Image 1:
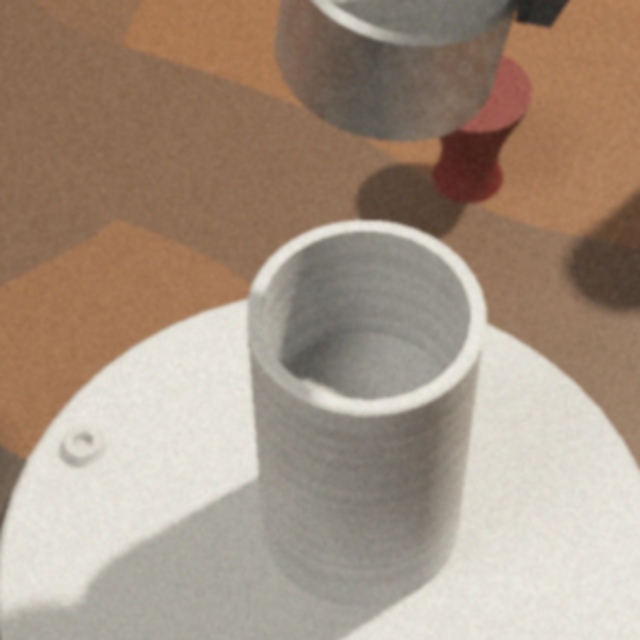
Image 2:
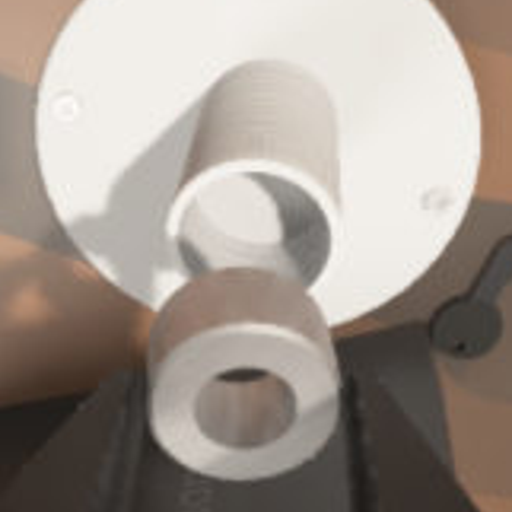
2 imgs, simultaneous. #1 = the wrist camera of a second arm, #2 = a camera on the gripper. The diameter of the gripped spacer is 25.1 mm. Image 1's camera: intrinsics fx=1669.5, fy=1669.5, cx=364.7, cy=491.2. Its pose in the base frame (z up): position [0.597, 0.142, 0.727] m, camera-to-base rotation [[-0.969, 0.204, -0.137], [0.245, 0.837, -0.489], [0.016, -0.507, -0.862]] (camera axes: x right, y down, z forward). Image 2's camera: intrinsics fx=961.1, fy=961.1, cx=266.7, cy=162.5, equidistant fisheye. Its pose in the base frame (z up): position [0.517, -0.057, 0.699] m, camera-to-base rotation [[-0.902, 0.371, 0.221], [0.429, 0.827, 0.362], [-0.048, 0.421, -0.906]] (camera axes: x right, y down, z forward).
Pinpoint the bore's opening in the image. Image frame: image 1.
[366, 312]
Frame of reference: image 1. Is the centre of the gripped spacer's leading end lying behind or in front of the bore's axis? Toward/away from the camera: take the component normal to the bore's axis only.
behind
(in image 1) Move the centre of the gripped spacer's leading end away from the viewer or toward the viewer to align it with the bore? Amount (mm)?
5.9 mm toward
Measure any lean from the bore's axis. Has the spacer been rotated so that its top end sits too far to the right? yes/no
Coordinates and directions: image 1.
yes
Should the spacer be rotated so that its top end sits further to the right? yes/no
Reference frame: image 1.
no
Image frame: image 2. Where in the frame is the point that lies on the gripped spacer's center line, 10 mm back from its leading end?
[243, 387]
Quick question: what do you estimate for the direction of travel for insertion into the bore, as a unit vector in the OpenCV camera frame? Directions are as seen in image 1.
[-0.02, 0.51, 0.86]
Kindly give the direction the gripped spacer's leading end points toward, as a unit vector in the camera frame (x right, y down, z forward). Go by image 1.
[-0.15, 0.51, 0.85]
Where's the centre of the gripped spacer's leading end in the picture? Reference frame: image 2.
[239, 345]
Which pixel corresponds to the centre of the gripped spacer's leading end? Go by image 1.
[385, 58]
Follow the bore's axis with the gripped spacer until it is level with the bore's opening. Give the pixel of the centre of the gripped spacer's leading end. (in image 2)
[255, 211]
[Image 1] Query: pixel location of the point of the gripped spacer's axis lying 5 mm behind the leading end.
[392, 24]
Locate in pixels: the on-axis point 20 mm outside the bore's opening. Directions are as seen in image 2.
[246, 303]
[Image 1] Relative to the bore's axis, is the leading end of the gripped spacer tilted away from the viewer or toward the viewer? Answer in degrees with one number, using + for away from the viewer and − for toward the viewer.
-0.9
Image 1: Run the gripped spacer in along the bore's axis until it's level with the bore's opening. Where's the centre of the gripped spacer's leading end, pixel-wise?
[377, 277]
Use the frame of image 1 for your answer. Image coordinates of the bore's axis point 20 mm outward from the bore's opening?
[368, 213]
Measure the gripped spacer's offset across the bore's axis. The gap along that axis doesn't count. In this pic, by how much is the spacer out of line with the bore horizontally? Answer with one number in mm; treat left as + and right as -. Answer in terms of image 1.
-1.4 mm
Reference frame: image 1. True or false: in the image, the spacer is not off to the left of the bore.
True
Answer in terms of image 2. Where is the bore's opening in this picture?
[254, 241]
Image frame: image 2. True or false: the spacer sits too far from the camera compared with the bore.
False
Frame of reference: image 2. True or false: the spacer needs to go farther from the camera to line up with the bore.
True
